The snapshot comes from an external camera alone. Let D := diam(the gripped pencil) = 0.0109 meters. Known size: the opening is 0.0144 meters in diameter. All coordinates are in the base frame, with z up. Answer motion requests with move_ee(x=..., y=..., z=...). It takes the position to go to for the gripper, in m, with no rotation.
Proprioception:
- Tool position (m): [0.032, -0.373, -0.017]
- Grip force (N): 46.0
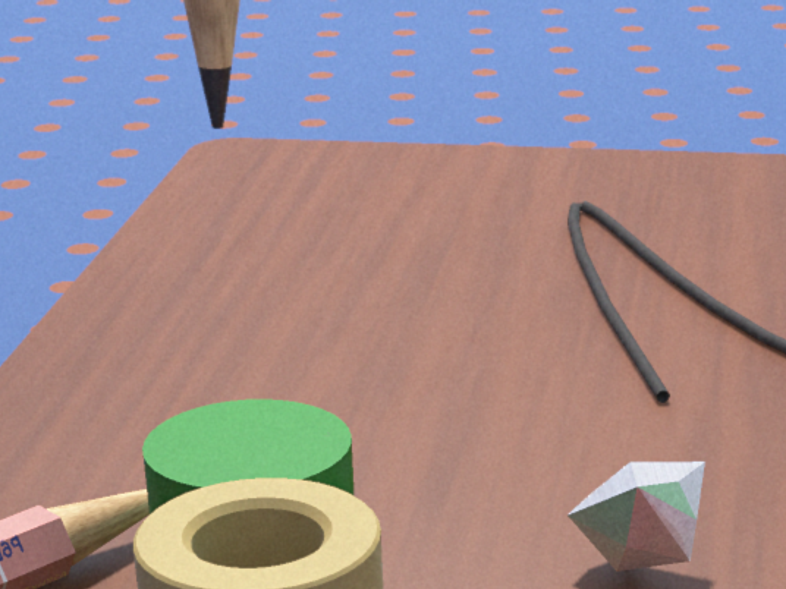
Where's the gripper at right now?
[0.032, -0.373, -0.017]
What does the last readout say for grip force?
46.0 N
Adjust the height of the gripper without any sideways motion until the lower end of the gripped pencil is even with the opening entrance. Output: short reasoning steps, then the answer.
Now at [0.032, -0.373, -0.017]
Move by [0.000, 0.000, -0.045]
x: 0.032 + 0.000 = 0.032
y: -0.373 + 0.000 = -0.373
z: -0.017 - 0.045 = -0.062
Final answer: move_ee(x=0.032, y=-0.373, z=-0.062)
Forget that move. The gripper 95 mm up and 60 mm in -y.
move_ee(x=0.032, y=-0.433, z=0.078)
